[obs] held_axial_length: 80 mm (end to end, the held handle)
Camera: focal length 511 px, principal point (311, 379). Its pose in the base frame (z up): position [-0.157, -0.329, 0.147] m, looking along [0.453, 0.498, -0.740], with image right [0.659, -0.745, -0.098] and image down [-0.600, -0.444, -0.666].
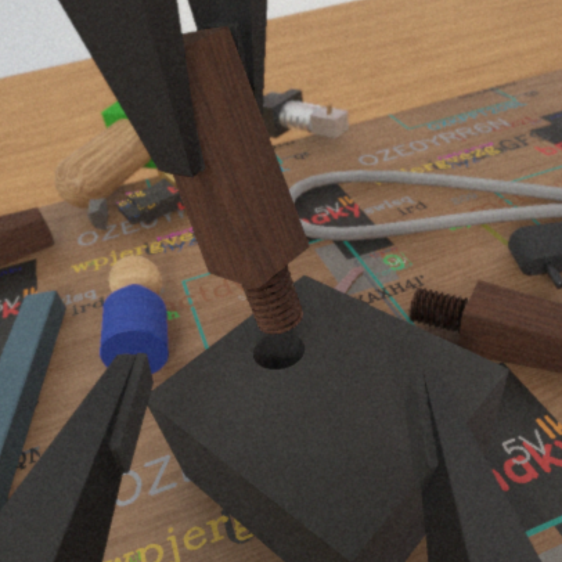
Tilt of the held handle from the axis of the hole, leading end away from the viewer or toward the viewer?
Toward
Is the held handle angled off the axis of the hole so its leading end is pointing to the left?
No
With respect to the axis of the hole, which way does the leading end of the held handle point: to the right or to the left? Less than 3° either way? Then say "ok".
Right
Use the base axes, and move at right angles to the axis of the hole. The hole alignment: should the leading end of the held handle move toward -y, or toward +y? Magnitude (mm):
-y, 6 mm
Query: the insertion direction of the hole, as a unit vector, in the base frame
[0.00, 0.00, -1.00]
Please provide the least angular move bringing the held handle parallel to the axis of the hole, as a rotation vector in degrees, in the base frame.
[9, 3, 0]
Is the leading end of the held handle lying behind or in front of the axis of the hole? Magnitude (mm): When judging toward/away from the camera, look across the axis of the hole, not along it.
Behind, 10 mm
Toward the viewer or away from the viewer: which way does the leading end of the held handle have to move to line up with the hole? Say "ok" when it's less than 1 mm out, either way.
Toward
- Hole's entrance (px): (278, 350)
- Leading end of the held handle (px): (280, 319)
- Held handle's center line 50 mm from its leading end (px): (226, 172)
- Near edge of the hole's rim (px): (282, 369)
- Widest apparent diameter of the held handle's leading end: 44 px
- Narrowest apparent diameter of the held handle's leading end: 25 px
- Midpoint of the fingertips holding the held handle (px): (214, 146)
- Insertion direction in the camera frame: [0.10, 0.67, 0.74]
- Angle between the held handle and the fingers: 10°
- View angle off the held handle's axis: 55°
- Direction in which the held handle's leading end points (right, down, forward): [0.25, 0.70, 0.67]
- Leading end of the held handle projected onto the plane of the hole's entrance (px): (282, 329)
